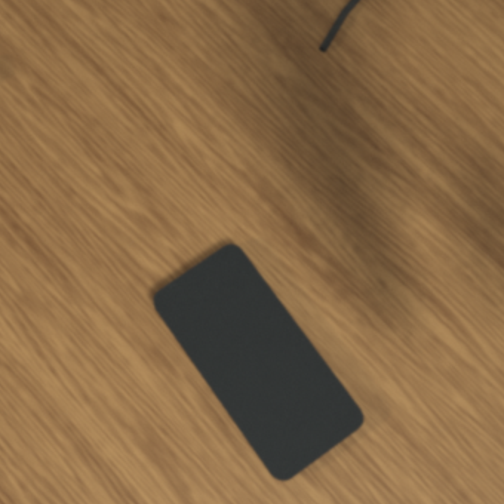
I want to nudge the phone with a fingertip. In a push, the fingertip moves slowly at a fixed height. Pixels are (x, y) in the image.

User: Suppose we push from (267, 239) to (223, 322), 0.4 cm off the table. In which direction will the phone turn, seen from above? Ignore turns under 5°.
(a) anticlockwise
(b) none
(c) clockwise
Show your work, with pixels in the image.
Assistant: In the image, it goes mostly down.
The center of mass is at (255, 358).
The push's line passes left of the center of mass.
Pushing down, left of the center of mass, turns it counterclockwise.
Answer: a
